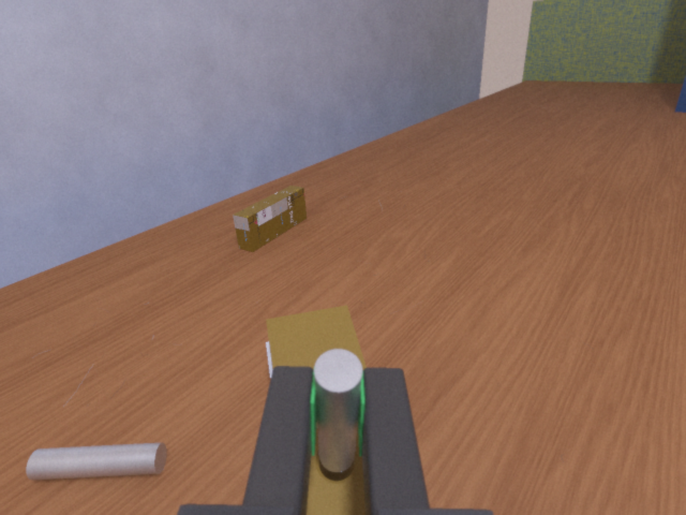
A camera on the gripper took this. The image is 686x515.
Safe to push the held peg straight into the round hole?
Yes. It's lined up and straight, so guide it straight in.
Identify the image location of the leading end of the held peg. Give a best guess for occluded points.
[336, 453]
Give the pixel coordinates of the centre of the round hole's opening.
[336, 460]
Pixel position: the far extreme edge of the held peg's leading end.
[337, 435]
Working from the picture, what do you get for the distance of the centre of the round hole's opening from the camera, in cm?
18.5 cm
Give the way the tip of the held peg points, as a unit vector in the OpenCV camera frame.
[-0.01, 0.72, 0.69]
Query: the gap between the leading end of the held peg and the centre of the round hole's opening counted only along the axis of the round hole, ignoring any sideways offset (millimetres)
7.2 mm
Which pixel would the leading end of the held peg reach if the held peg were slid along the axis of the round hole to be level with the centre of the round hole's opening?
[336, 460]
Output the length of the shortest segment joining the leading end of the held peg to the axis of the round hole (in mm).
0.1 mm
